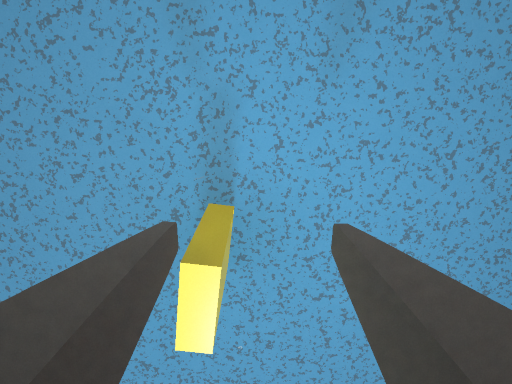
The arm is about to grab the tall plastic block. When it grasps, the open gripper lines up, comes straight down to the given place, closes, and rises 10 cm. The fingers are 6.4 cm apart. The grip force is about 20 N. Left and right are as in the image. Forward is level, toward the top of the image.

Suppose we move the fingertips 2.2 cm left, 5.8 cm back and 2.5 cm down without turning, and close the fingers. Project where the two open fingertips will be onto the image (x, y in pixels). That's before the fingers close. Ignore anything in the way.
[158, 312] and [274, 313]

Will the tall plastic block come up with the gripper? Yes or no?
Yes
